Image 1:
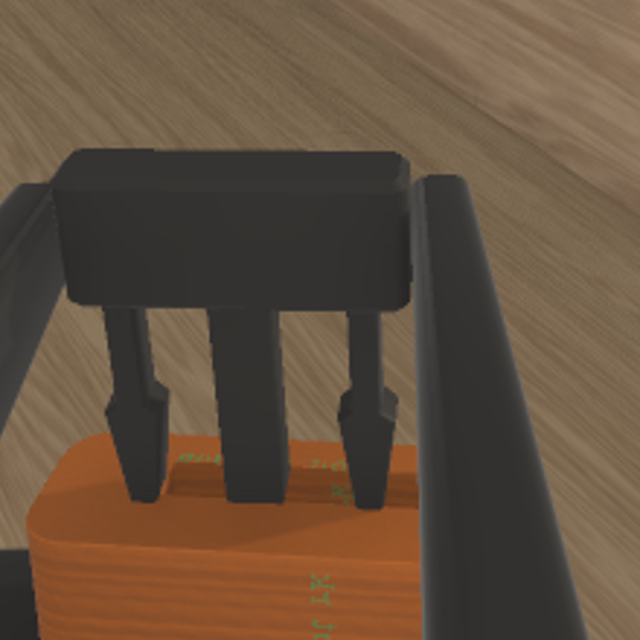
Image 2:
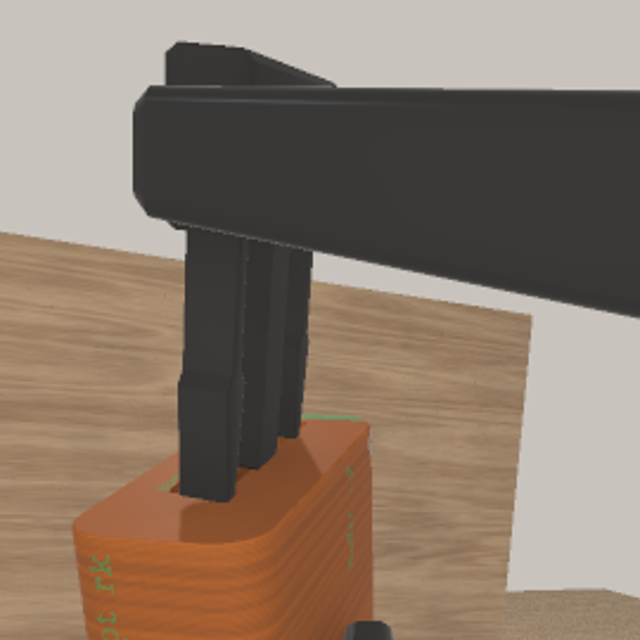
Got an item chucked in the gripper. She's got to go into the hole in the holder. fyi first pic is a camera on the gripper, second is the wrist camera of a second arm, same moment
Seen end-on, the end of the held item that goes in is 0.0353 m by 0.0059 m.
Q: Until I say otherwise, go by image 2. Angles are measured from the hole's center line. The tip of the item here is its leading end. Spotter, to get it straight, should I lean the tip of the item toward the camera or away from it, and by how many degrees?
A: Toward the camera, 2°
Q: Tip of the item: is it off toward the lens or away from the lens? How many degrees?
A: Away from the lens, 2°
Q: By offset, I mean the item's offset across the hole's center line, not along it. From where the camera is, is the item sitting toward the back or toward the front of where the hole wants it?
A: front
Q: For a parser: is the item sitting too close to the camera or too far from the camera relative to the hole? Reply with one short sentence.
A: It is too close to the camera.
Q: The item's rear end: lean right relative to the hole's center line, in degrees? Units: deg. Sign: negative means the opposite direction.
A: 6
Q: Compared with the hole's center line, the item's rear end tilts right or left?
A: Right
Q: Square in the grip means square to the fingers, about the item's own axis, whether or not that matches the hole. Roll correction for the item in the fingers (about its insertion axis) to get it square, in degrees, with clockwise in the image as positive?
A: -4°
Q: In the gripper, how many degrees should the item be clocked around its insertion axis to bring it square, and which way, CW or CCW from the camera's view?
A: 4° CCW
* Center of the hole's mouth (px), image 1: x=303, y=484
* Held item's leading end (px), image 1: x=259, y=488
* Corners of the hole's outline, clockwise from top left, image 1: x=171, y=460, x=448, y=475, x=445, y=510, x=156, y=494
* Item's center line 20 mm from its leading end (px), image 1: x=247, y=358
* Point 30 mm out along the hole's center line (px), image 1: x=294, y=269
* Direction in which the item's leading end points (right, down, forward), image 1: [0.02, 0.92, 0.40]
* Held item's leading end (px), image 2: x=246, y=460
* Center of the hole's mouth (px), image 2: x=245, y=452
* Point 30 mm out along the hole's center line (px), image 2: x=230, y=218
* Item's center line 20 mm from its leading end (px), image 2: x=254, y=303
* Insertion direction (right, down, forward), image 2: [0.02, 0.93, 0.36]
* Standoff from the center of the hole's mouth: 1 mm
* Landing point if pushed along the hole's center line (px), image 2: x=246, y=464
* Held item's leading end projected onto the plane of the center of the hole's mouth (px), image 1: x=259, y=492
